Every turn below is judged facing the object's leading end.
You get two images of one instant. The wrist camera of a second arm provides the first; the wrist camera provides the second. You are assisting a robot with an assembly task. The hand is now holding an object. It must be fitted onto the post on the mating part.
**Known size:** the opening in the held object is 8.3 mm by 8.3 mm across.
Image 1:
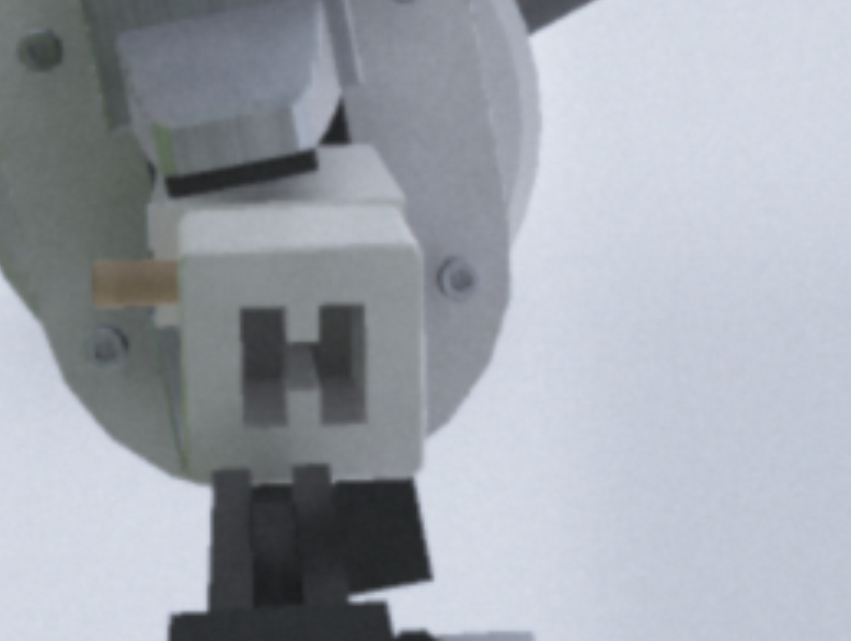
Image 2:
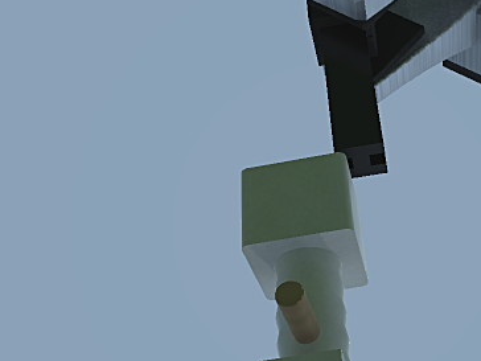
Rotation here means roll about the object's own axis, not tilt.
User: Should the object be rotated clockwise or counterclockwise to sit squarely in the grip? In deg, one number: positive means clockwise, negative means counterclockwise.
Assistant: -10
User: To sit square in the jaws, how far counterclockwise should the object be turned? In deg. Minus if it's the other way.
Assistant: 10
